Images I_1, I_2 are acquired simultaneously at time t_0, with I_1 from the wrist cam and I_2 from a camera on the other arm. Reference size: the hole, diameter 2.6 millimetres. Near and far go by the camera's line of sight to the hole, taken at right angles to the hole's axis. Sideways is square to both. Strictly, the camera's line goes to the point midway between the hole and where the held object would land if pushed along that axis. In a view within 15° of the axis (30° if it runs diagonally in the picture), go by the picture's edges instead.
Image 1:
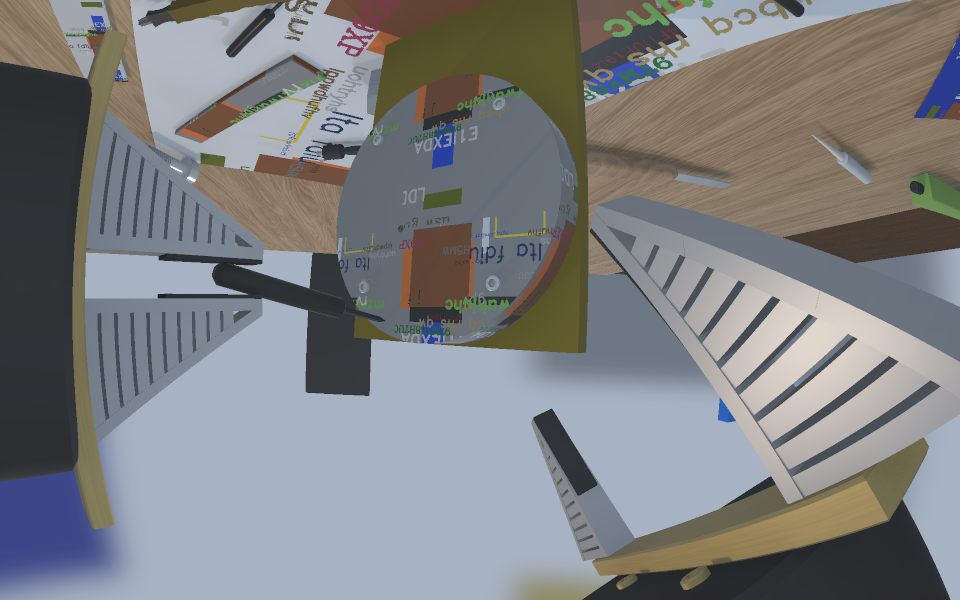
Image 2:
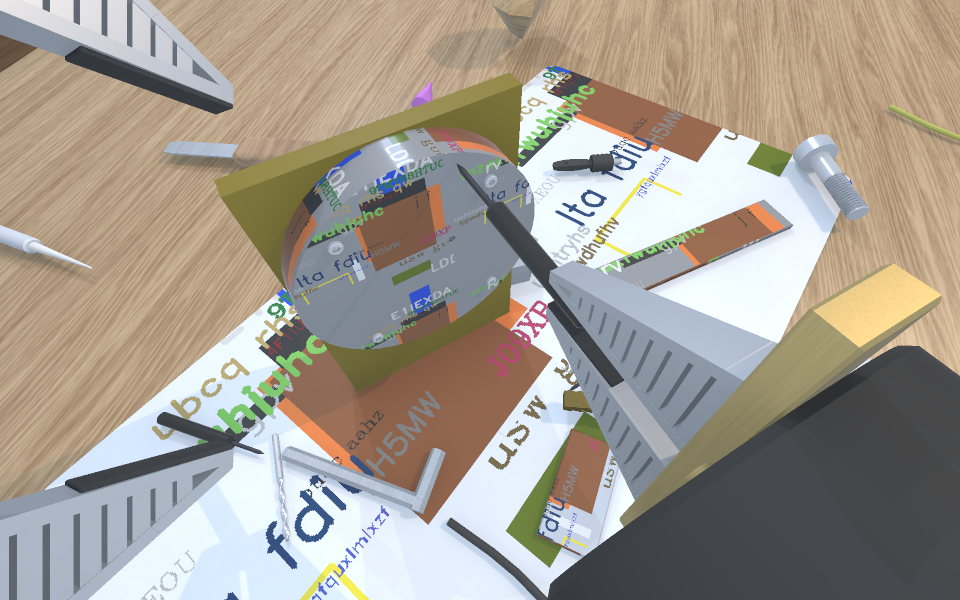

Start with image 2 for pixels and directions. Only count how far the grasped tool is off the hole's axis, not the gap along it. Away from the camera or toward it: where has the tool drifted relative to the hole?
Toward it
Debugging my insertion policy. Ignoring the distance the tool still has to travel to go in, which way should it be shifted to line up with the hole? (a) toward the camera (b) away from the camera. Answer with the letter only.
b
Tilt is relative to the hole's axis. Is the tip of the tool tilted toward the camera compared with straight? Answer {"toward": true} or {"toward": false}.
{"toward": true}
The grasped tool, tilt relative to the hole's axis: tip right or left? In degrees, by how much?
1° left
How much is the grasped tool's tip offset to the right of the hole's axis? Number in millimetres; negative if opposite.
15.7
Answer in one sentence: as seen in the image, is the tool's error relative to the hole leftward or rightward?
Its error is rightward.
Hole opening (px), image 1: [400, 228]
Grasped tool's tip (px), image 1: [385, 320]
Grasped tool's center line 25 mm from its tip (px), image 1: [323, 303]
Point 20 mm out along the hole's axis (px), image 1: [356, 215]
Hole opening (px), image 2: [452, 238]
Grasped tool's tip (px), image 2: [457, 164]
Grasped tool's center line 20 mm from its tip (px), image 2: [496, 211]
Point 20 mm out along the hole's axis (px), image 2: [481, 278]
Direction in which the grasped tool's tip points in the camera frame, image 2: [-0.57, -0.76, 0.32]
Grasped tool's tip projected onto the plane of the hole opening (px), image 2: [456, 163]
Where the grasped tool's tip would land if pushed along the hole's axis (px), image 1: [385, 321]
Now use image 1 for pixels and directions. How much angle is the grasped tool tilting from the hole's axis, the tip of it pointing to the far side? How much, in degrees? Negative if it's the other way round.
-6
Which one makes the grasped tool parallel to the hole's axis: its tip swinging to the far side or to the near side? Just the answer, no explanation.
Far side
